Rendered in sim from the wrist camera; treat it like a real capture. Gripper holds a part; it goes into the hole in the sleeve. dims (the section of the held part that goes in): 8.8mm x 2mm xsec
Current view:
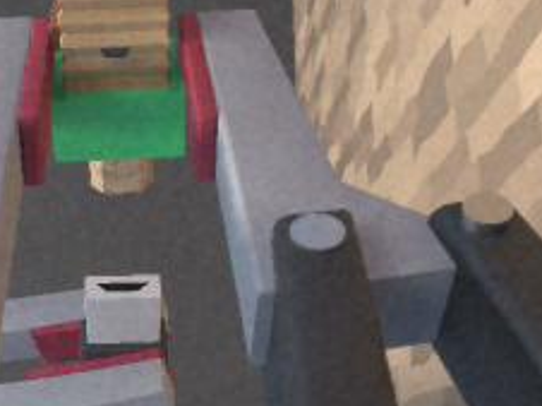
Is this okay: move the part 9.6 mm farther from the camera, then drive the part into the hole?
Yes. It's already straight, so go ahead.

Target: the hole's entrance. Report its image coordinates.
[122, 287]

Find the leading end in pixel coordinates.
[122, 188]

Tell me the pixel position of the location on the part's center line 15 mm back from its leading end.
[118, 101]

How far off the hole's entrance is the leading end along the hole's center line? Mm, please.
29.9 mm

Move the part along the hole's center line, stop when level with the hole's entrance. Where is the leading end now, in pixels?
[124, 326]

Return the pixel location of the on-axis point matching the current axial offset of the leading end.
[120, 151]

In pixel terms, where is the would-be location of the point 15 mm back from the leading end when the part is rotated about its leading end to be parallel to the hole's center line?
[120, 102]
